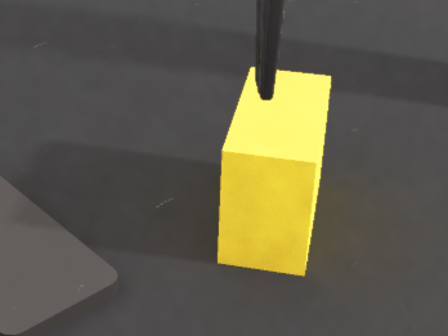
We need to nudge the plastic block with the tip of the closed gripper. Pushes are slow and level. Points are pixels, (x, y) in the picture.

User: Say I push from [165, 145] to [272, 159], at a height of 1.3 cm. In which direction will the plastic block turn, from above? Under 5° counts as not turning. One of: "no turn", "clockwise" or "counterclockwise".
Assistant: clockwise
